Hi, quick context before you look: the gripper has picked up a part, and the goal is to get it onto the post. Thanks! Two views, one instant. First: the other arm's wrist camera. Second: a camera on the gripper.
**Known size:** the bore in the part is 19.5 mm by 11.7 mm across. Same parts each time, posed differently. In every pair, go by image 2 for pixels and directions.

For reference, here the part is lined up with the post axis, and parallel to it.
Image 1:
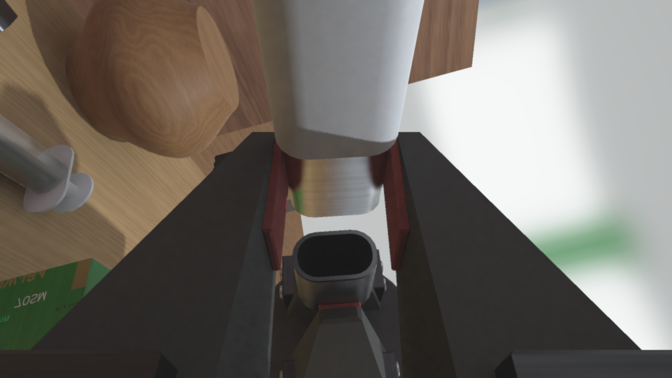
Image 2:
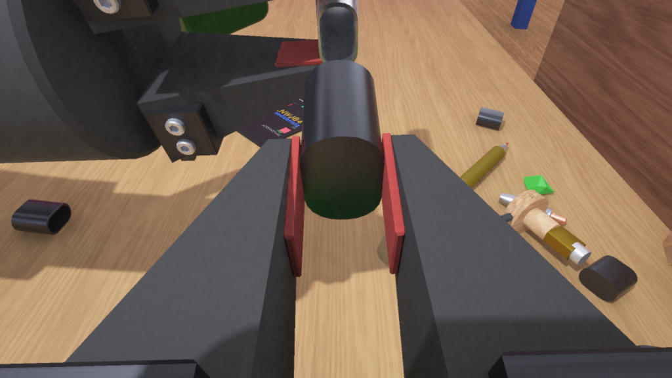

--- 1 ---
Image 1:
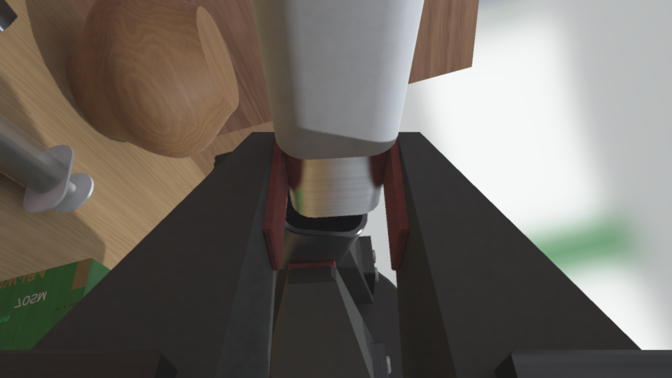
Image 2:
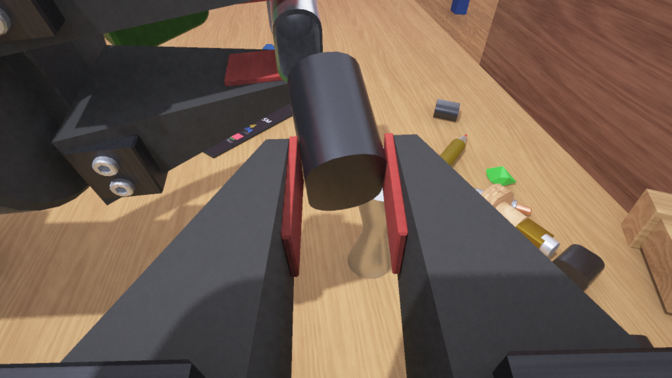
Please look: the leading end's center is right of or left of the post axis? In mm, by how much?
3.7 mm right
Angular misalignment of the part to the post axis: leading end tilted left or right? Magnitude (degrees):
2 deg left
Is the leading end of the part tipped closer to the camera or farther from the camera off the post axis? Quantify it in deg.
14 deg closer
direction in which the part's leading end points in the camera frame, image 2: [-0.19, -0.89, 0.42]
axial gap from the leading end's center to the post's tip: 11.2 mm

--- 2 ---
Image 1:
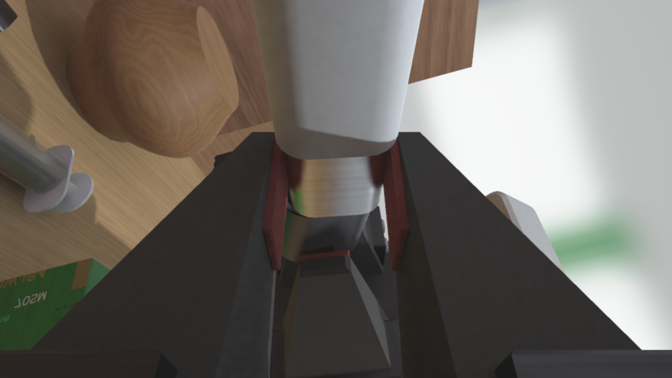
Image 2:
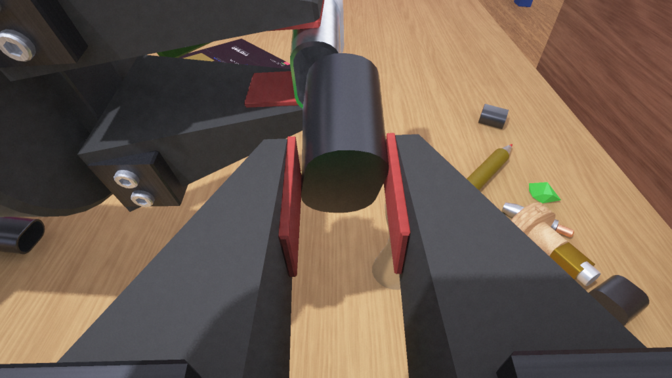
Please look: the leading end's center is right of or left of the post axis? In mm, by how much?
4.6 mm right
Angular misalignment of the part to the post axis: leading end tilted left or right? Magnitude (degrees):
1 deg left
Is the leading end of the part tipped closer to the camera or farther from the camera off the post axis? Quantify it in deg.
8 deg closer
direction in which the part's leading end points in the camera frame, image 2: [-0.02, -0.87, 0.49]
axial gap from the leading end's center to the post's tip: 3.1 mm

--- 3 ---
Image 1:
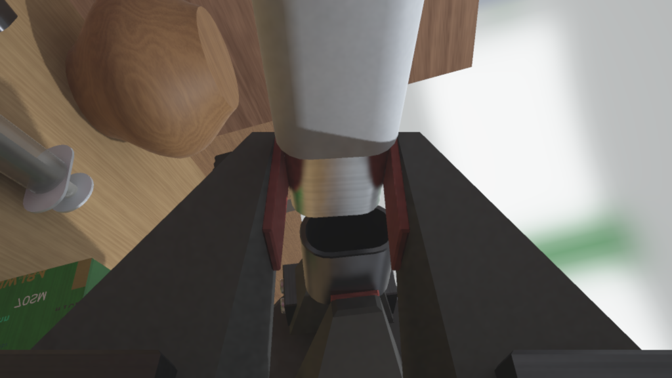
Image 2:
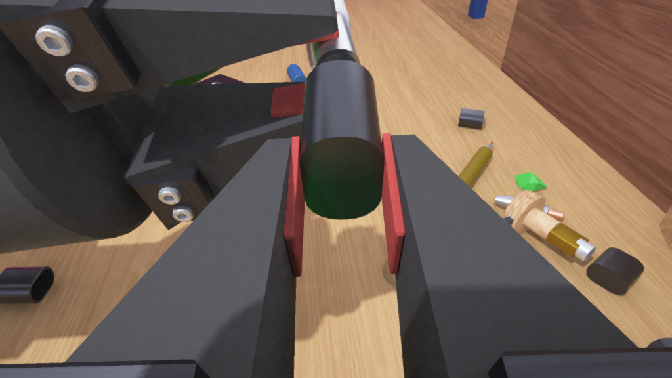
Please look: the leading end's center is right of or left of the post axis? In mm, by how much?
1.0 mm left
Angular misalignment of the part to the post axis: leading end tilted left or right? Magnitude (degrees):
7 deg right
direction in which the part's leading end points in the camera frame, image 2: [-0.01, -0.76, 0.65]
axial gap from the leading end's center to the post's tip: 12.0 mm

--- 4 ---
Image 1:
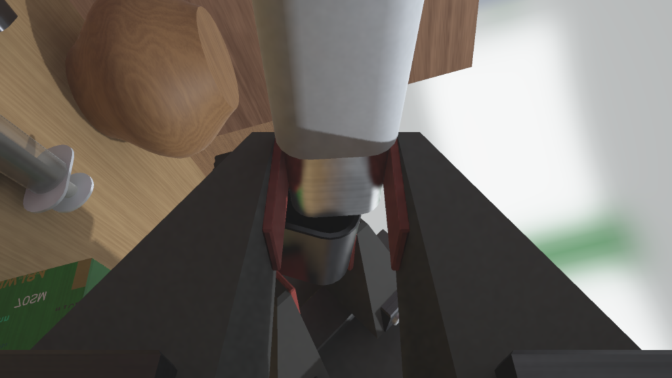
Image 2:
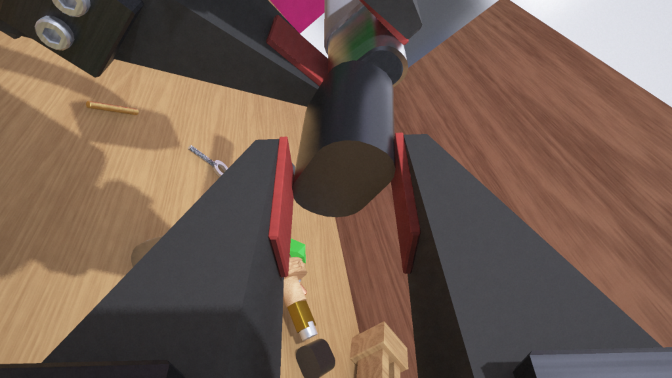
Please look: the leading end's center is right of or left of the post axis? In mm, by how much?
4.4 mm left
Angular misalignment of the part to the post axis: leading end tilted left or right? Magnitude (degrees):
5 deg right
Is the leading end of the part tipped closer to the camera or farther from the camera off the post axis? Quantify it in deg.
1 deg closer
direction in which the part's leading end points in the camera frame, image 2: [0.07, -0.78, 0.62]
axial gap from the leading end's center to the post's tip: 2.7 mm
